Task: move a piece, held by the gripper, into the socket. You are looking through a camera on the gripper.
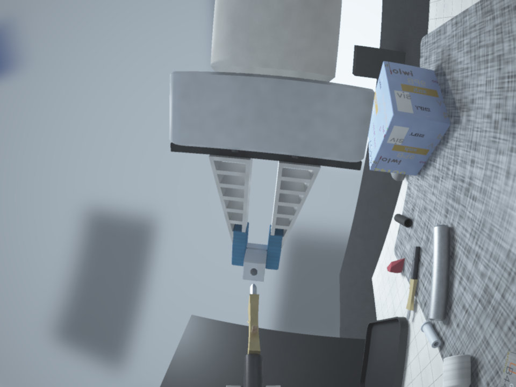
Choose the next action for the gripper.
Tilt the piece's tail end 5° left, pivoting on its tip. Shift the piece 1.0 mm left and 5.3 mm to the far side. Then push it straight in.
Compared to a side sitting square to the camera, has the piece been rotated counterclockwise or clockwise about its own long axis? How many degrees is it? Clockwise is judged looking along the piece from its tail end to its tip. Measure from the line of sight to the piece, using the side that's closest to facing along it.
Can't tell exactly from this view: somewhere between 27° clockwise and 9° counterclockwise. A closer look or another angle would help.
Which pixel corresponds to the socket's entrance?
(253, 272)
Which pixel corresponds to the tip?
(253, 285)
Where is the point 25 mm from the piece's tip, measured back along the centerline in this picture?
(253, 317)
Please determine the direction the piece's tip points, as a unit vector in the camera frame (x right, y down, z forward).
[0.00, -0.44, 0.90]
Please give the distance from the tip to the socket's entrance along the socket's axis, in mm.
19.1
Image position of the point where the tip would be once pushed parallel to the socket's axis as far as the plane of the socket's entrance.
(256, 266)
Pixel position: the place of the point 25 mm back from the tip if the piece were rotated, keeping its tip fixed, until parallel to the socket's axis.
(249, 316)
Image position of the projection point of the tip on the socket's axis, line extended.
(250, 291)
